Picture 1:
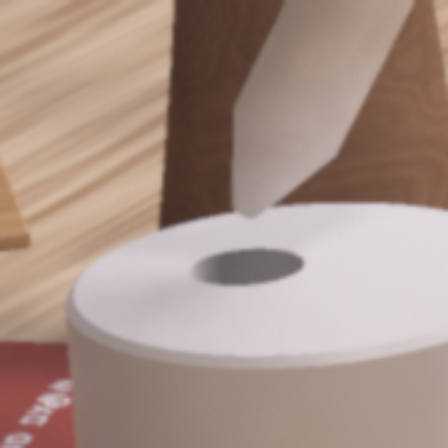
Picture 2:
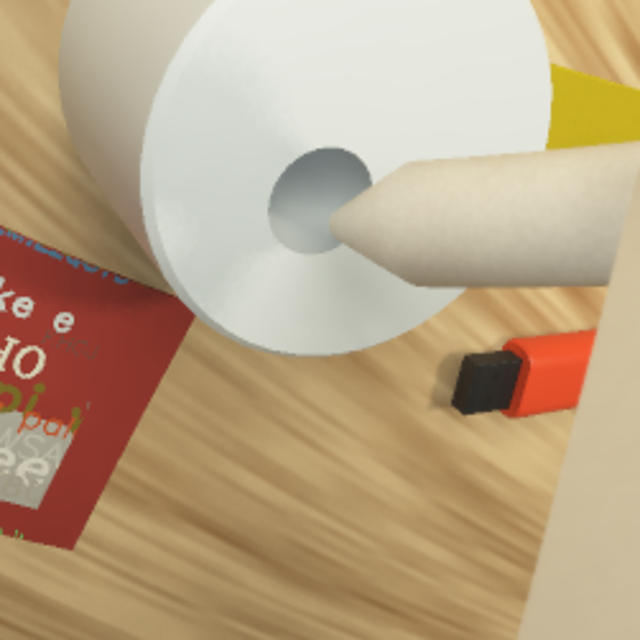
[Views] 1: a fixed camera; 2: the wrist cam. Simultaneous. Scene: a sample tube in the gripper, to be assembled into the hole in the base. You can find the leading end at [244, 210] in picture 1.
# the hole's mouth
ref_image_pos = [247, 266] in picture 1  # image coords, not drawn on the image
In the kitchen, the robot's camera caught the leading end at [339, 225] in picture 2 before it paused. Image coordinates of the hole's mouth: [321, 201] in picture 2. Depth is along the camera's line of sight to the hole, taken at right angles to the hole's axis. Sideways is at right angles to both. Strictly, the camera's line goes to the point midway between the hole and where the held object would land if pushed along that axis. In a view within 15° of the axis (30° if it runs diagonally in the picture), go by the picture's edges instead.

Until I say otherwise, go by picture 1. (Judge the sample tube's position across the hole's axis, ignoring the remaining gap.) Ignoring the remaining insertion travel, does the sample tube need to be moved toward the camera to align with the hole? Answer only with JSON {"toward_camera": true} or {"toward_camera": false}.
{"toward_camera": true}
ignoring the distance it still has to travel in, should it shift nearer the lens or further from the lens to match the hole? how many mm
nearer the lens, 1.6 mm
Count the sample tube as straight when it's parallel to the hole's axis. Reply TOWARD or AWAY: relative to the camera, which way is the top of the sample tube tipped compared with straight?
TOWARD
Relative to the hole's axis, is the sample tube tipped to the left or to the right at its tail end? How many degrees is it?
26.8° right
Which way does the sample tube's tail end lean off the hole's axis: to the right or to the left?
right
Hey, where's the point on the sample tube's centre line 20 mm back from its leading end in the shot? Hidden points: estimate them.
[308, 83]
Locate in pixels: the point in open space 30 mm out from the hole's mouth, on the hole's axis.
[233, 42]
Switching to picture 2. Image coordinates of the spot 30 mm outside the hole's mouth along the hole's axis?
[459, 318]
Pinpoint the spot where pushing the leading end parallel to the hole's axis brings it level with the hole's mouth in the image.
[311, 199]
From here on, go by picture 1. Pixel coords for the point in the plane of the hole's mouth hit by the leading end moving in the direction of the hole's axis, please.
[248, 263]
